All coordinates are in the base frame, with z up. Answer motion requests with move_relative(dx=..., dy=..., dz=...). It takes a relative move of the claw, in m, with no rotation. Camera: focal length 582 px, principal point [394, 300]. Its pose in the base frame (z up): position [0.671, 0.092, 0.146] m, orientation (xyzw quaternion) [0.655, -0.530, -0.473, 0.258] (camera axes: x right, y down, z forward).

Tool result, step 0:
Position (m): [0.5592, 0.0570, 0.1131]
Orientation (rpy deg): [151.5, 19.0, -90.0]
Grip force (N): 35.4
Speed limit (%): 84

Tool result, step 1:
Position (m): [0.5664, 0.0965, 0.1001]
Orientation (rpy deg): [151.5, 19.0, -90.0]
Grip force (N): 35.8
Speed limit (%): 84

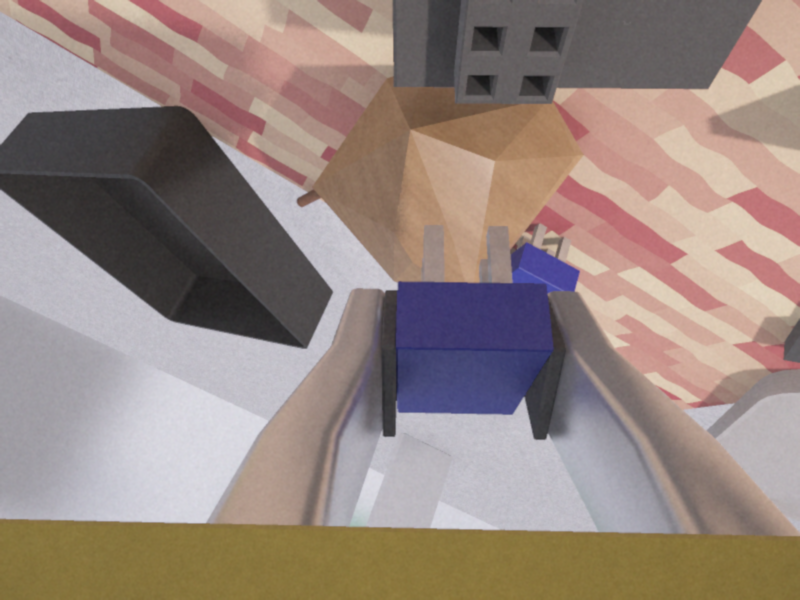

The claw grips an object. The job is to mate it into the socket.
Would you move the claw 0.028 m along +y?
move_relative(dx=0.0000, dy=0.0280, dz=0.0000)

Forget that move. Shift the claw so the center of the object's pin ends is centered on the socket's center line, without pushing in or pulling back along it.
move_relative(dx=0.0234, dy=-0.0099, dz=-0.0034)
